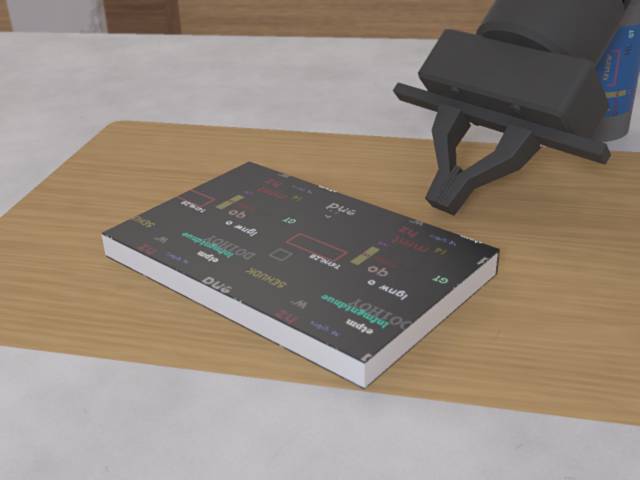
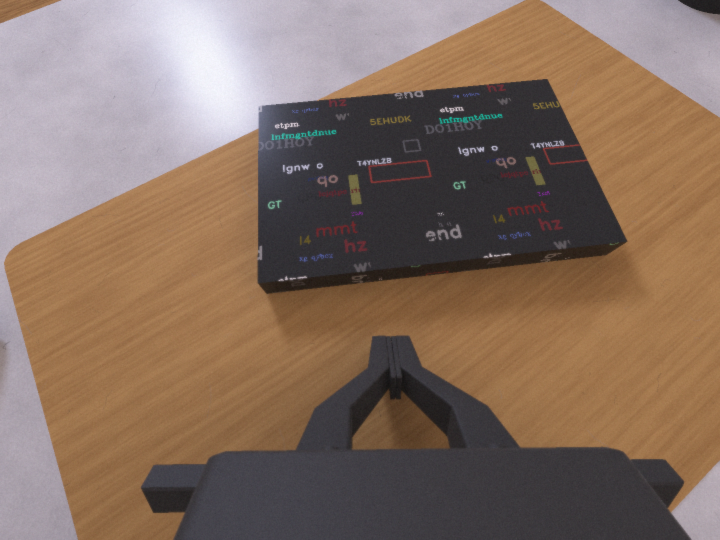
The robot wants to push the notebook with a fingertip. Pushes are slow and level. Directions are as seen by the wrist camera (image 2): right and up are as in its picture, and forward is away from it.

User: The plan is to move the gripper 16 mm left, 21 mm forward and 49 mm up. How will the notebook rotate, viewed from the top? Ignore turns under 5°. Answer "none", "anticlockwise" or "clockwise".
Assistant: clockwise

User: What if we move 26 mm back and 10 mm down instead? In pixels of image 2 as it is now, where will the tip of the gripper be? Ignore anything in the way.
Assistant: (398, 400)
